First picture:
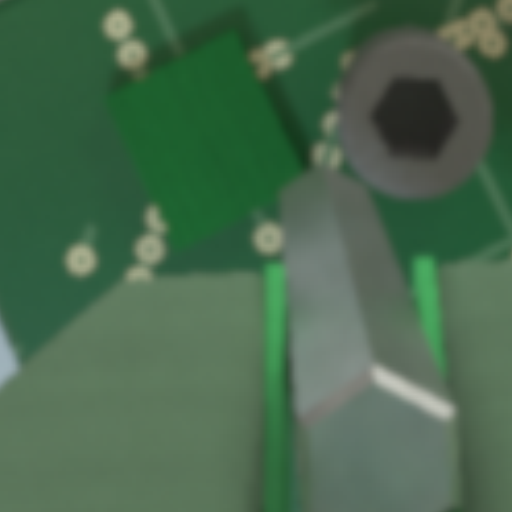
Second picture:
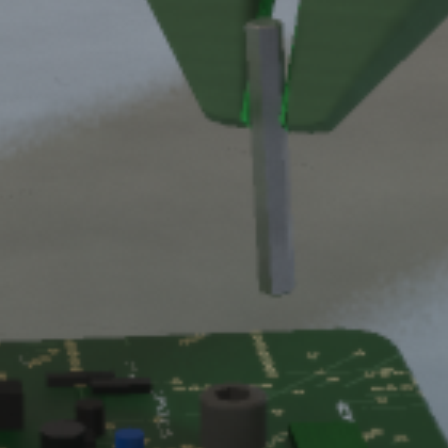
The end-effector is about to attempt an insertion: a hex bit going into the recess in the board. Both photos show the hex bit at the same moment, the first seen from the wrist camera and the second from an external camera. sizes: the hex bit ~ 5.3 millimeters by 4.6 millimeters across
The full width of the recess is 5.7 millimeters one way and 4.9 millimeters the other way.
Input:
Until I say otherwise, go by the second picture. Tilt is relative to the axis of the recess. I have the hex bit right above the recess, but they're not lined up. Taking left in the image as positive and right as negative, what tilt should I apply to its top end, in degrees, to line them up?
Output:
-3°
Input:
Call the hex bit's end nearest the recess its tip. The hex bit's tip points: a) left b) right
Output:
b
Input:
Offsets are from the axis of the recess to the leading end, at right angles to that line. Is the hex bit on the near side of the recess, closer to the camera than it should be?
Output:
No
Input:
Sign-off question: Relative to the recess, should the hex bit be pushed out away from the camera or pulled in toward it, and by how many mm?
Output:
In toward the camera, 0.7 mm
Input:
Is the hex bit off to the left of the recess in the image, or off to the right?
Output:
It's off to the right.
